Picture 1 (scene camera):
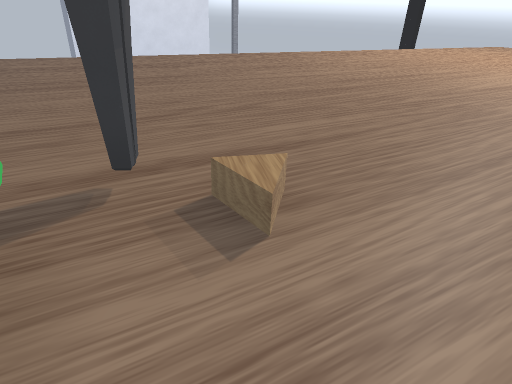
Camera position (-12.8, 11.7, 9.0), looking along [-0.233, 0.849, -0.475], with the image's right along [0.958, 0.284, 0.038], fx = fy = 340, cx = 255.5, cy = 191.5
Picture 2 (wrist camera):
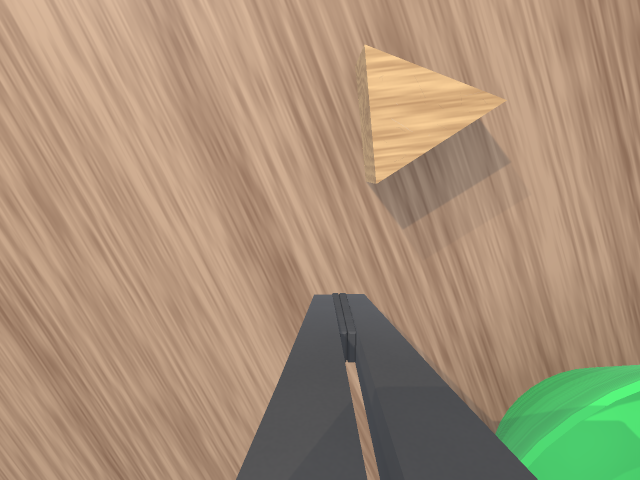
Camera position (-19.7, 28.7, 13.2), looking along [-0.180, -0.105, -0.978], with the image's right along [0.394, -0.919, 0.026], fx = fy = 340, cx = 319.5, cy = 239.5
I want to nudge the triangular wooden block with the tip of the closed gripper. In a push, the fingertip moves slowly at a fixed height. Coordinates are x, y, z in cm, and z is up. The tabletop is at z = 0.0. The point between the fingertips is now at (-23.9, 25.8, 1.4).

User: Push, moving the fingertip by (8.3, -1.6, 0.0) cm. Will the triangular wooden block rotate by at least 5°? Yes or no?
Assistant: Yes
